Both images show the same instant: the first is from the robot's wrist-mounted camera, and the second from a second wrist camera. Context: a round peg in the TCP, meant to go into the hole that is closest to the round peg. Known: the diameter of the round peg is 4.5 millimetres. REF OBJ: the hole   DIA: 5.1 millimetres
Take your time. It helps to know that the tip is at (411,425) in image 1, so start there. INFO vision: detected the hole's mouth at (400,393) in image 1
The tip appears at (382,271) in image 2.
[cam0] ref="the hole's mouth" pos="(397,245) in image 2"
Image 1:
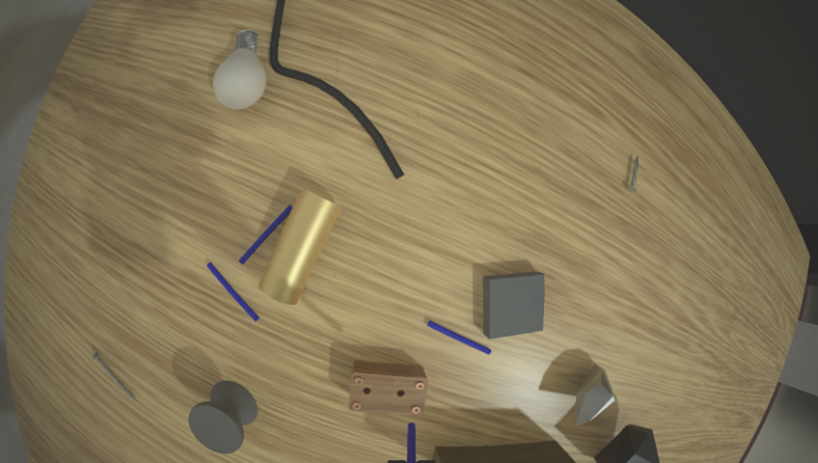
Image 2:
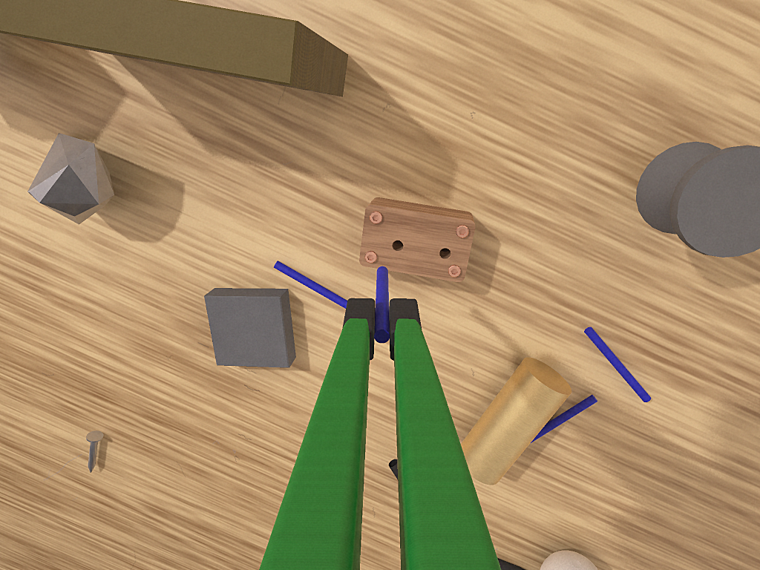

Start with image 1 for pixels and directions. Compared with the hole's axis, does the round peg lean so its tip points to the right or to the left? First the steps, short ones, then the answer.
Tip at (411,425)
30 mm back along its center line: (411,457)
If it were straight, that would be at (419,458)
The difference has a component of 7.3 px to the left
At about 2.08 px/mm, that's 7.3 / 2.08 = 3.5 mm
Its rear end leans asin(3.5 / 30) = 7° that way, so its tip points to the right
Final answer: right
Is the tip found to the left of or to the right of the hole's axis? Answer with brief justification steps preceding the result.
Tip at (411,425), hole at (400,393)
Gap along the axis ≈ 39.3 mm
Pushed straight in, it lands at (404,393)
Its miss has a component of 3.4 px to the right
Scale that way ≈ 1.5 px/mm
Offset = 3.4 / 1.5 = 2.3 mm
Final answer: right
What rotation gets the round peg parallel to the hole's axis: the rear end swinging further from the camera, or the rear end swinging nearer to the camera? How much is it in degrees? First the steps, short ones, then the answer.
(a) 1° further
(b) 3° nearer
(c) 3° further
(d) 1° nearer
If it were straight, the round peg would be seen about 36° from end-on
It's seen about 33° from end-on
Its rear end leans 36 - 33 = 3° nearer to the camera, so its tip points further from the camera
Final answer: c
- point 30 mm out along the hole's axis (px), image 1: (405,417)
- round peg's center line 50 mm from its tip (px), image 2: (382,331)
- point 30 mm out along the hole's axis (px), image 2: (390,264)
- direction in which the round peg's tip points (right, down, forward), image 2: [0.01, -0.38, 0.93]
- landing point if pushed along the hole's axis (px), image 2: (392,245)
